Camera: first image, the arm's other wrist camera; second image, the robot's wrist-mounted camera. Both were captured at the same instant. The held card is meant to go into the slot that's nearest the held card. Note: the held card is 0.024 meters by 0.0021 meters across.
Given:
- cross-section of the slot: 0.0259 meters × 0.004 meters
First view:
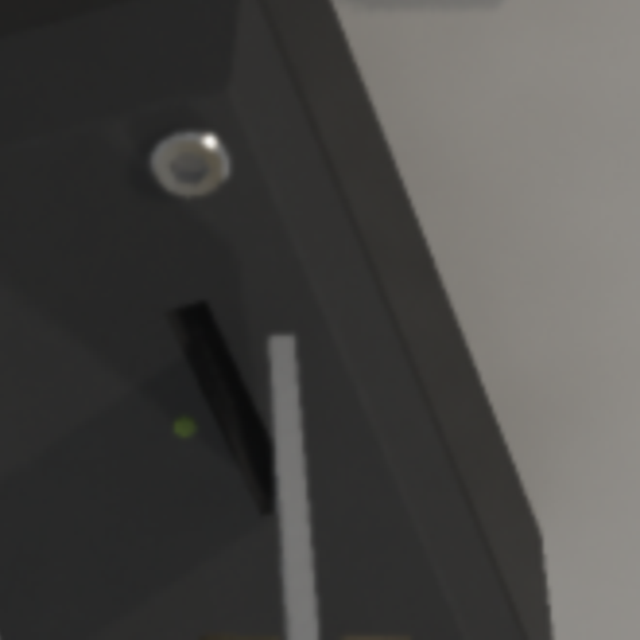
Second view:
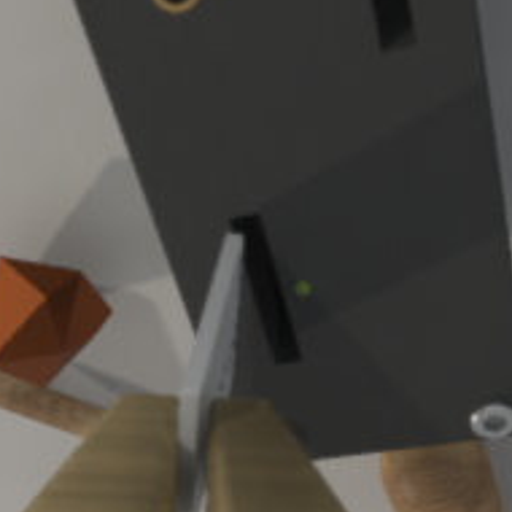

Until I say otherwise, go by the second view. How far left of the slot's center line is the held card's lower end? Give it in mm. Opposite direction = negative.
4.8
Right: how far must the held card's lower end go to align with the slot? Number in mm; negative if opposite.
4.8
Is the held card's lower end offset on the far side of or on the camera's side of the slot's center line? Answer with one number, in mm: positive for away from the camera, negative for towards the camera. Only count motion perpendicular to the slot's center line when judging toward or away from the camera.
0.8
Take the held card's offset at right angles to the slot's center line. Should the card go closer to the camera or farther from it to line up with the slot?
Closer
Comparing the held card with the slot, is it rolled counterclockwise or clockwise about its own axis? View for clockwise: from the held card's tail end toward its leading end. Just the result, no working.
clockwise
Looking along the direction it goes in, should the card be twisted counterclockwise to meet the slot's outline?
Yes.
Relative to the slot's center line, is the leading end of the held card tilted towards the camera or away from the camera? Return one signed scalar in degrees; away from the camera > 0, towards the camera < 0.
4
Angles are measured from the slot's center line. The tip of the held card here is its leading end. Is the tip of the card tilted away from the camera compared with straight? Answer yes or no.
yes
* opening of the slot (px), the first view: (234, 411)
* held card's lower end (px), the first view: (285, 431)
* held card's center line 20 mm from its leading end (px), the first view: (300, 637)
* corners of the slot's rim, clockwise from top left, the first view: (163, 311), (206, 299), (301, 506), (261, 516)
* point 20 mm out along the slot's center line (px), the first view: (218, 599)
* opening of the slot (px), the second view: (267, 293)
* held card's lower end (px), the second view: (229, 310)
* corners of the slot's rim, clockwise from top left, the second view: (228, 218), (259, 213), (303, 361), (274, 365)
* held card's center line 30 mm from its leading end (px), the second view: (188, 462)
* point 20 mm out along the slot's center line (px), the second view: (261, 397)
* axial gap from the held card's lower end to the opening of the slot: 3.2 mm
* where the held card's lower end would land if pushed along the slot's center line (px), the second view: (231, 294)
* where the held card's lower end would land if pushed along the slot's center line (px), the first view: (287, 403)
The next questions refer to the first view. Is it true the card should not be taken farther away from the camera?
No
